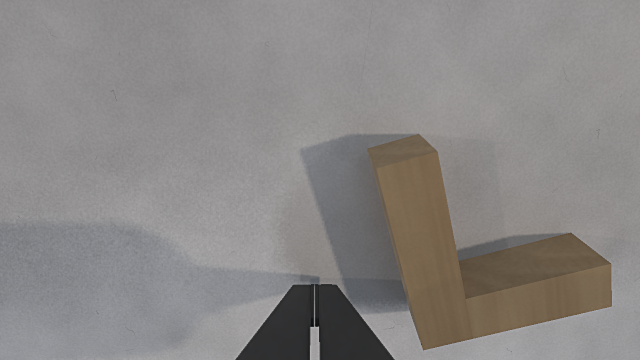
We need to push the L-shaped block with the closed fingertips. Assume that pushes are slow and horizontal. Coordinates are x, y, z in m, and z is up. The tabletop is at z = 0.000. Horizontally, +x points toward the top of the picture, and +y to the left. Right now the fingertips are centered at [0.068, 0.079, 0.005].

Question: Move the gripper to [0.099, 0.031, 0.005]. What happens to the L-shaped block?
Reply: It slides, and turns clockwise by about 30° (seen from above).
